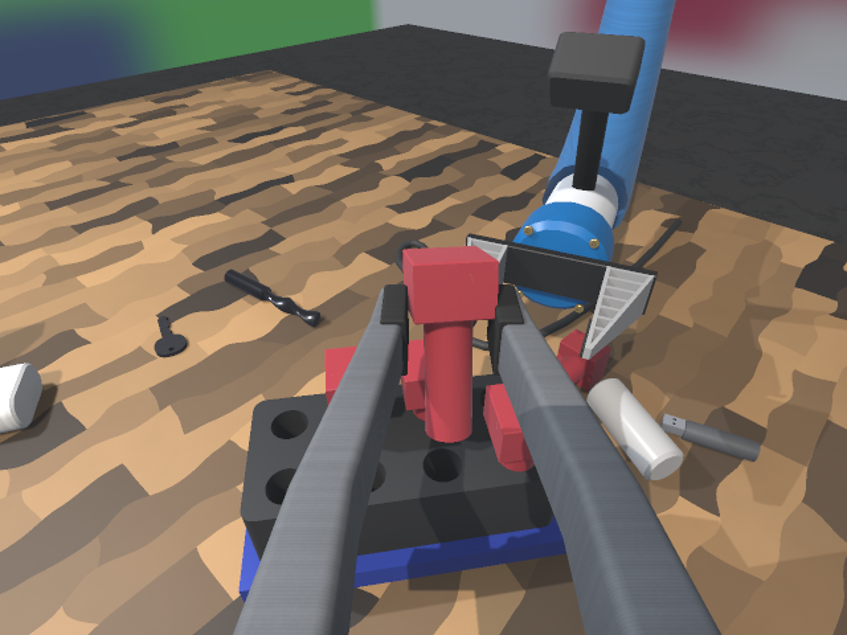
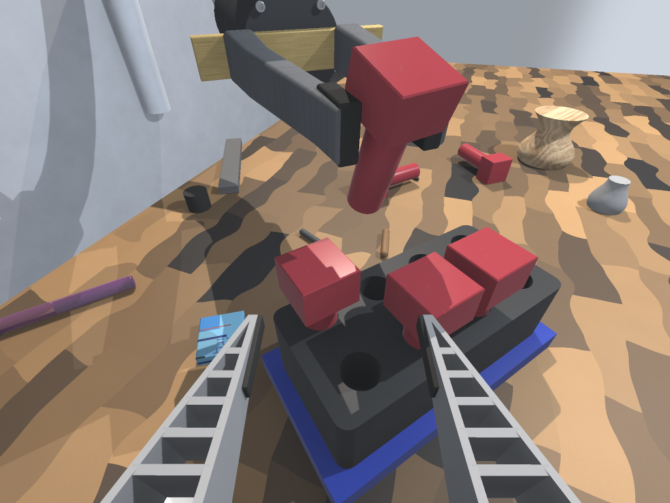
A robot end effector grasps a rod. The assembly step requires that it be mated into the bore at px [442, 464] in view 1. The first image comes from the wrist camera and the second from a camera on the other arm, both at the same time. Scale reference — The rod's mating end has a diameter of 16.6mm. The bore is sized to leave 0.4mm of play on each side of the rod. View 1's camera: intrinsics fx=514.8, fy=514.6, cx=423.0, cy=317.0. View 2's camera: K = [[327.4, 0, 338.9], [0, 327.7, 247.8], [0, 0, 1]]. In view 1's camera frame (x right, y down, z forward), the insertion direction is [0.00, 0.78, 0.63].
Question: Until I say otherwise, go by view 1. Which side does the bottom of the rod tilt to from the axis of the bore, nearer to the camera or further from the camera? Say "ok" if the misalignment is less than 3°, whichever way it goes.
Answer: Nearer
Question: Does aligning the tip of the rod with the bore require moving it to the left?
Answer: Yes
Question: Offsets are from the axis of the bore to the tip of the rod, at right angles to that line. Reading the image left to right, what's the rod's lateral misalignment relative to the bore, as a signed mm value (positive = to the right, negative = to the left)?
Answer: +1.8 mm
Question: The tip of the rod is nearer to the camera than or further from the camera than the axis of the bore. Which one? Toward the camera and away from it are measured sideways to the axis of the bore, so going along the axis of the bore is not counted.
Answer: Nearer
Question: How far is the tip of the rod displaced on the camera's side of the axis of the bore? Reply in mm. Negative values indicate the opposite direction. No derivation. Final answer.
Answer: +16.0
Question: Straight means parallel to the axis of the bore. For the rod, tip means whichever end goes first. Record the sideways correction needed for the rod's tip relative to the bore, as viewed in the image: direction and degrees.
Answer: Left, 3°
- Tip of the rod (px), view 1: [448, 430]
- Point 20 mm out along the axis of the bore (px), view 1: [443, 435]
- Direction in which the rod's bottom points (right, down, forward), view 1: [0.02, 0.95, 0.30]
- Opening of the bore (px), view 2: [376, 287]
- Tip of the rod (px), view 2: [364, 199]
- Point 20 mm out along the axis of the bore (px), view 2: [379, 258]
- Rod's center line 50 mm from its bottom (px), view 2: [397, 104]
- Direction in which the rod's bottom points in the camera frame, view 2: [-0.16, 0.52, 0.84]
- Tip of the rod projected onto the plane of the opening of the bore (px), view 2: [361, 268]
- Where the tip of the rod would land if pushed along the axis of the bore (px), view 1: [445, 498]
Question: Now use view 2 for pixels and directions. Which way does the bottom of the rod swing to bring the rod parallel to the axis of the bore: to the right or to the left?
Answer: Right
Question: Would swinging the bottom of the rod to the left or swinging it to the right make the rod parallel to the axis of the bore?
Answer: Right
